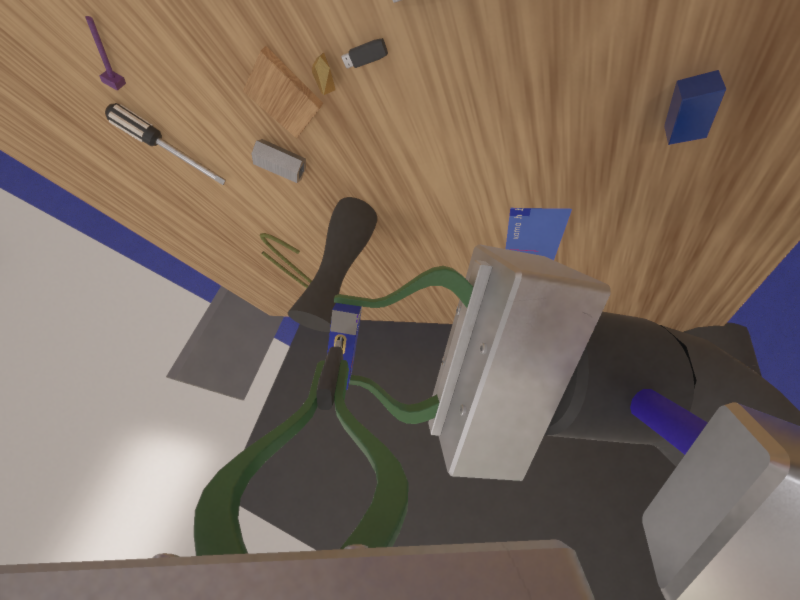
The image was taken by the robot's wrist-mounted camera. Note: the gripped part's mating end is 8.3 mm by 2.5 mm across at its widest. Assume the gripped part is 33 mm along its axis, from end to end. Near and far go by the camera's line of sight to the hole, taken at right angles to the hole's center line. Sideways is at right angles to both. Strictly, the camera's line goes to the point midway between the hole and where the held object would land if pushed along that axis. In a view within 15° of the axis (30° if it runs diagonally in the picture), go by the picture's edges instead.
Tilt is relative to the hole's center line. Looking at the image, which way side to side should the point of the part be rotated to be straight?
Right
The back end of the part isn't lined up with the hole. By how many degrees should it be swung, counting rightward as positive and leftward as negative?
-2.1°
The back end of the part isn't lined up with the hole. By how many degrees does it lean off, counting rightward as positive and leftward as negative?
+2.1°
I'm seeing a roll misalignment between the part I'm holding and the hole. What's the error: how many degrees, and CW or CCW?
9.1° CCW
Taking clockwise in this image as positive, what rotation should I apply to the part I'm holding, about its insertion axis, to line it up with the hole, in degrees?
+9.1°
